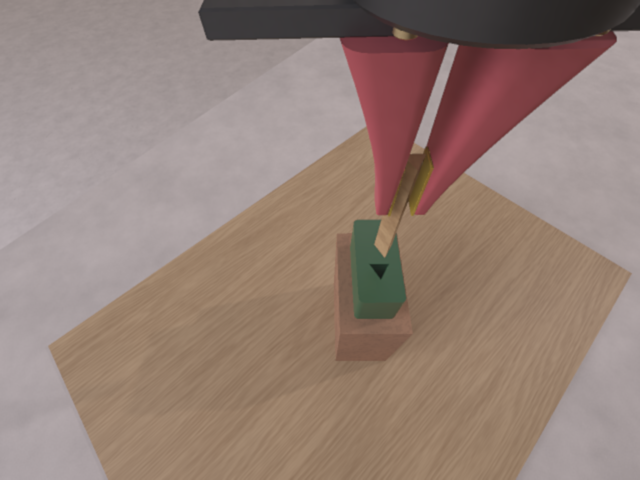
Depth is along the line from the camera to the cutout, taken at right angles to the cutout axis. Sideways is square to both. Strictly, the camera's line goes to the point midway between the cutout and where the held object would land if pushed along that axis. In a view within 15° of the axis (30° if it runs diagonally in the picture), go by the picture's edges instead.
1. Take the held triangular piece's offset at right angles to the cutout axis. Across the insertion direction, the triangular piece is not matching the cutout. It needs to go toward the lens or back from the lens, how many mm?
Toward the lens, 4.0 mm.

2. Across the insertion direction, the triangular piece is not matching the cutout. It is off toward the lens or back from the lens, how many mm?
Back from the lens, 4.0 mm.

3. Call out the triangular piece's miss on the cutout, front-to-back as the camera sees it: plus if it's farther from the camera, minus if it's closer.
+4.0 mm

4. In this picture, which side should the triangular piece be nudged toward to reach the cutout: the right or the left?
It should be nudged toward the right.

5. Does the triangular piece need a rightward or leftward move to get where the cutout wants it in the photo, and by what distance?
Rightward, 1.6 mm
